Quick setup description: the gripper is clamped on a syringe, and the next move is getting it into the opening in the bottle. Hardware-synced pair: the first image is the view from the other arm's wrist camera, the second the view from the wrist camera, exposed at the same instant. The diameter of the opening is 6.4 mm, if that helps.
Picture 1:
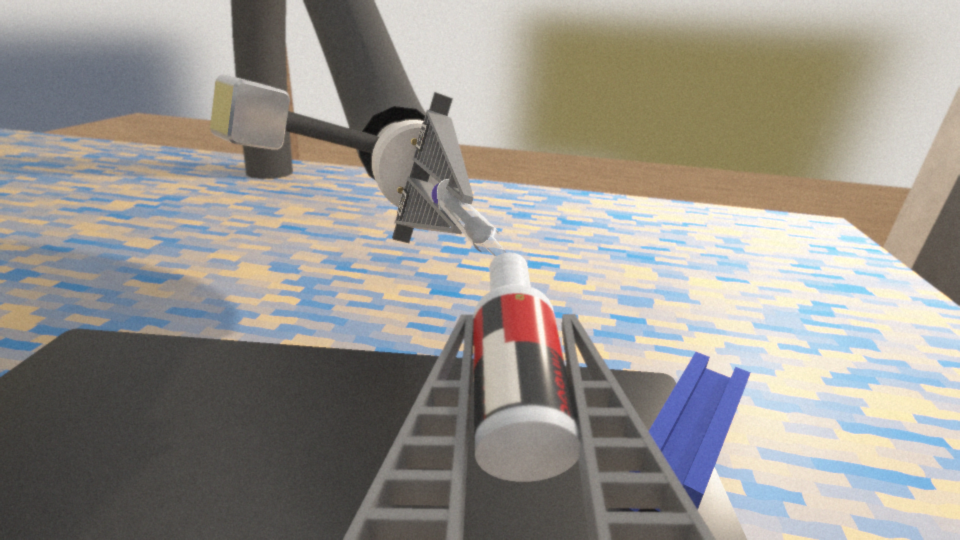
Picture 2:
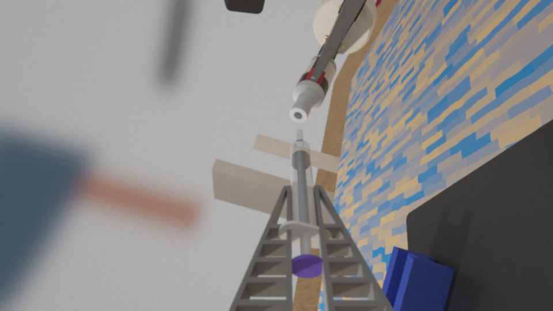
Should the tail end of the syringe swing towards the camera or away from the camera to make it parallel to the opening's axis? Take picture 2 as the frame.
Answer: away
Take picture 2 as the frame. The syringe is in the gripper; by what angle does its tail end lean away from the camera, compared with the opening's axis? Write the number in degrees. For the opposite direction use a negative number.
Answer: -15.7
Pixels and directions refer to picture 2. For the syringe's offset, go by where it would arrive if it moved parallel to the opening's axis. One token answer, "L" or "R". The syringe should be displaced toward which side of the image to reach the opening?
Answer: L
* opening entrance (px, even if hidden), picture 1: (508, 268)
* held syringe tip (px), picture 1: (500, 254)
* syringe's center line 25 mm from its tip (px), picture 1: (482, 234)
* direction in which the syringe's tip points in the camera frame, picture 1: [0.28, 0.36, -0.89]
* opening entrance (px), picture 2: (298, 115)
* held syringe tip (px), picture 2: (299, 131)
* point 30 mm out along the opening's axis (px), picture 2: (283, 143)
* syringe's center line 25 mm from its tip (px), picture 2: (300, 153)
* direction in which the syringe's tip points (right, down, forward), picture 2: [0.03, -0.60, 0.80]
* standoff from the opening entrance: 16 mm
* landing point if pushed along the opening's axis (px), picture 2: (305, 117)
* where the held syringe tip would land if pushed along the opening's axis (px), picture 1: (503, 280)
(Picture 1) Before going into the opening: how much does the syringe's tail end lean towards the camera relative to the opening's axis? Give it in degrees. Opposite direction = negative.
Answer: -13.4
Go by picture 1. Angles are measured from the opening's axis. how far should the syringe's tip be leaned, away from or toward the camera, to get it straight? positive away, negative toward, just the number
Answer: +13.4°
